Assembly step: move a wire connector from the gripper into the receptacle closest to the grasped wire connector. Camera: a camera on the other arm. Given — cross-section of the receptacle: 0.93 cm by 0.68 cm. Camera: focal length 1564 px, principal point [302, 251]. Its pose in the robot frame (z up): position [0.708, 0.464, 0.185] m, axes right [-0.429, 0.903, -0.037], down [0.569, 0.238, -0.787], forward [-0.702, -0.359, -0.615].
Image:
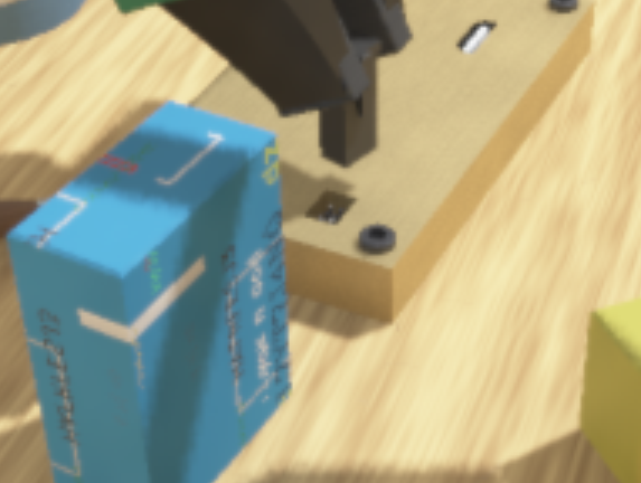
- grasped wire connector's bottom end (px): [349, 153]
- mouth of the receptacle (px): [330, 207]
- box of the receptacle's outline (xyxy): [303, 189, 358, 225]
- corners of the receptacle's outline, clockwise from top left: [326, 189], [358, 198], [335, 225], [303, 216]
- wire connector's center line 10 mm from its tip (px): [348, 108]
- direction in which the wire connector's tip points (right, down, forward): [0.04, 0.79, 0.62]
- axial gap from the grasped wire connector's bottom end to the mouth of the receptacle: 6.9 mm
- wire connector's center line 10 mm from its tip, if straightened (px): [348, 108]
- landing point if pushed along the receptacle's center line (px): [349, 183]
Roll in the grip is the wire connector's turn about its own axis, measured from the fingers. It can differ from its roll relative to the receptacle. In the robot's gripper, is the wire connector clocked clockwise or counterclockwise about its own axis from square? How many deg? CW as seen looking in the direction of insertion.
Unclear from this view: somewhere between 29 degrees clockwise and 1 degree clockwise. I'd look again from closer, or from another side.
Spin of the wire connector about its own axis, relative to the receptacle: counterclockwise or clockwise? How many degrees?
Can't tell exactly from this view: somewhere between 36 degrees clockwise and 9 degrees clockwise. I'd look again from closer, or from another side.
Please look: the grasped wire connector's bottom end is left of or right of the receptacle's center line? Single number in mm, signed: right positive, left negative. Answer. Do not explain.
3.7
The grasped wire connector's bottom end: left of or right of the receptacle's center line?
right
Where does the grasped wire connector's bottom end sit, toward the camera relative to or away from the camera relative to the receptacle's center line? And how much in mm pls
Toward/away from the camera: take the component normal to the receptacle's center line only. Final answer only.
away, 7.3 mm
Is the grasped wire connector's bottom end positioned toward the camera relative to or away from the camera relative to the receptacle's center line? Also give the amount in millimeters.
away, 7.3 mm
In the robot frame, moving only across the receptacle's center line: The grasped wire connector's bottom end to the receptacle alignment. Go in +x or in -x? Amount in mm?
+x, 8.2 mm
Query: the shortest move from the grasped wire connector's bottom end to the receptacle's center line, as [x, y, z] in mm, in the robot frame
[8.2, -0.2, 0.0]
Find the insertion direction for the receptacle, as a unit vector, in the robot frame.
[0.00, 0.00, -1.00]
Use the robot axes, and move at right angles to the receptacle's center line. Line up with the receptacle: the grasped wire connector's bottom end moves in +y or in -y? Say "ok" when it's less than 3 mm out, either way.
ok
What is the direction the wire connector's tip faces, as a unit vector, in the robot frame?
[0.00, 0.00, -1.00]
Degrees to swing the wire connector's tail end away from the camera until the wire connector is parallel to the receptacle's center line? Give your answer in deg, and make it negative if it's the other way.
0
